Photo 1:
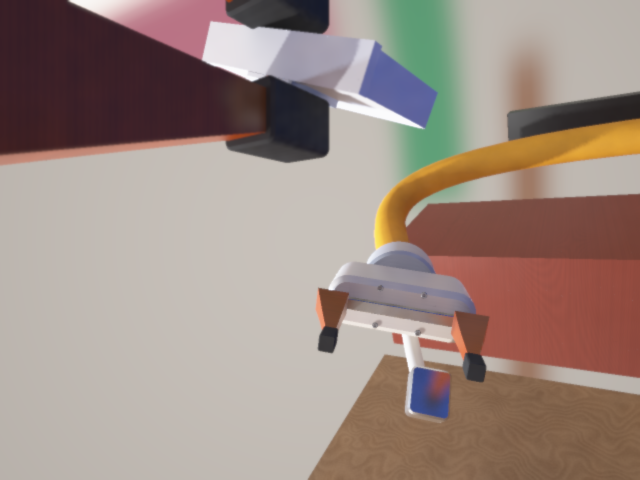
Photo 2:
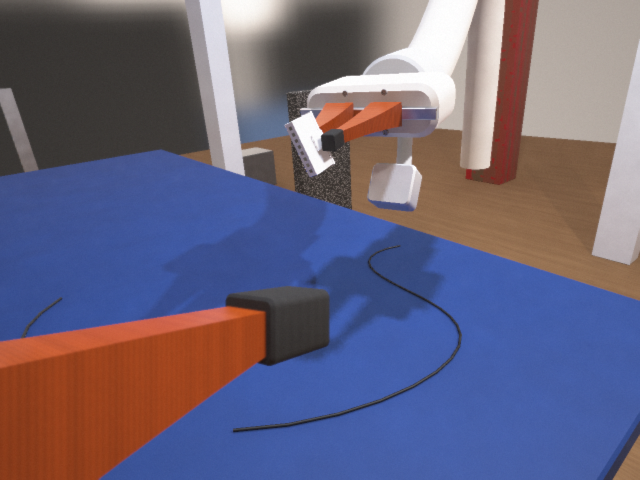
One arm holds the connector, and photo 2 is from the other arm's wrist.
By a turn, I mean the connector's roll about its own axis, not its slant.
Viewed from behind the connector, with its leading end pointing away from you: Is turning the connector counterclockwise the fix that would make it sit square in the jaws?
yes

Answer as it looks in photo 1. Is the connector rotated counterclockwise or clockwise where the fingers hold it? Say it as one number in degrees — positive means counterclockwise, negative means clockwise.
-21.9

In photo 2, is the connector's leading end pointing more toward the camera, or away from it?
toward

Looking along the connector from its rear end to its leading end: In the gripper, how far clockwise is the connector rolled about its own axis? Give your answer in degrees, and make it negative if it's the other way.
21.9

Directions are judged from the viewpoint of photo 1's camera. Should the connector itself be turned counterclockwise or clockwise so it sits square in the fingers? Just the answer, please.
counterclockwise
